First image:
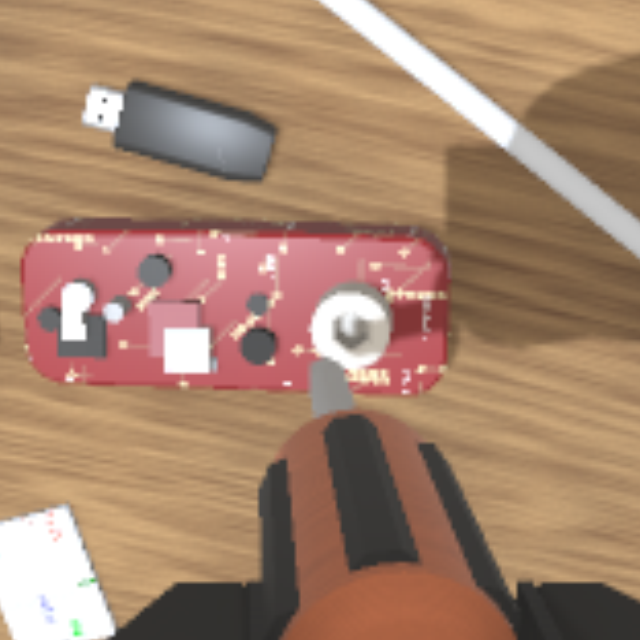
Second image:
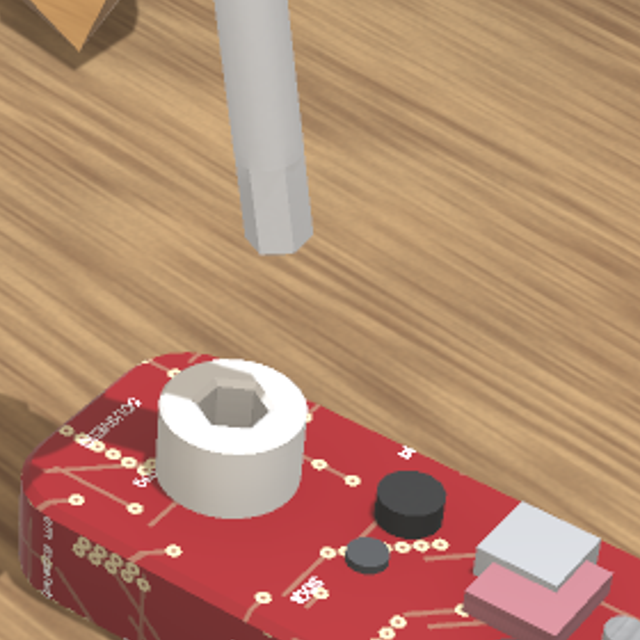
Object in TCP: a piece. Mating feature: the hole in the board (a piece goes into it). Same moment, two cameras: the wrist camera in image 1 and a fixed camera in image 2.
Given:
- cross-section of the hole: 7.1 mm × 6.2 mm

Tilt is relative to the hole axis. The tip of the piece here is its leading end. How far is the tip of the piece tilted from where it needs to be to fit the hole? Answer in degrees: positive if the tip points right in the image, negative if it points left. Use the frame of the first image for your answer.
-7°
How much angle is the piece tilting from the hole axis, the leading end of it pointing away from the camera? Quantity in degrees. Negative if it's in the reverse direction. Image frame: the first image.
7
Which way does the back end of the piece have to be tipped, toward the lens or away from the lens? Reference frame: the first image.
Away from the lens
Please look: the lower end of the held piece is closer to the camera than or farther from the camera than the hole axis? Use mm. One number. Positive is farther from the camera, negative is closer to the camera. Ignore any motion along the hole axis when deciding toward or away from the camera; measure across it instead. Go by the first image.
2.4
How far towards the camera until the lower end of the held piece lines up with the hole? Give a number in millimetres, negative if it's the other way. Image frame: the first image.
2.4
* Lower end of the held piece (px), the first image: (325, 373)
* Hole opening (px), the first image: (350, 331)
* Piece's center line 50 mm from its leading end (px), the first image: (345, 455)
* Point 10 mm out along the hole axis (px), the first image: (345, 347)
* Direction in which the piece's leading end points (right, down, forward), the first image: [0.00, -0.36, 0.93]
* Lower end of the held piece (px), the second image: (279, 239)
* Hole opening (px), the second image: (233, 403)
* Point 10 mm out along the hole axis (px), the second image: (239, 322)
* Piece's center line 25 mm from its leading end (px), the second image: (252, 11)
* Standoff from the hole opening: 20.1 mm
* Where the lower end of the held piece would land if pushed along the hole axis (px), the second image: (265, 404)
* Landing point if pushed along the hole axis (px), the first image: (335, 340)
